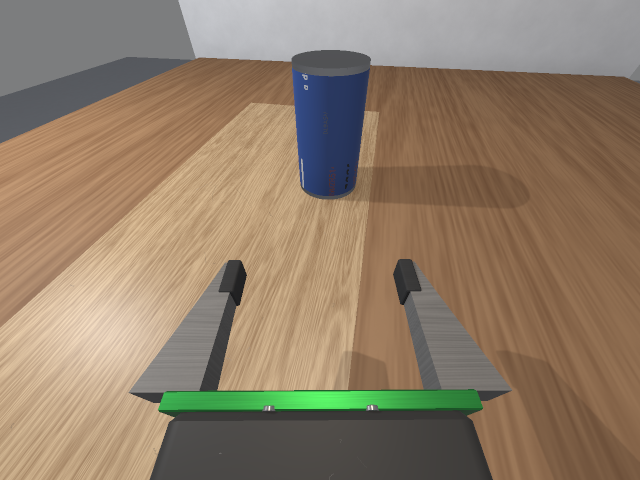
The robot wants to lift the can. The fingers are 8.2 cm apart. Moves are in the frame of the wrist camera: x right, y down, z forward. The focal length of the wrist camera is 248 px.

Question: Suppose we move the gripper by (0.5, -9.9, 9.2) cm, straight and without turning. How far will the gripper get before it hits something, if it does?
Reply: All the way
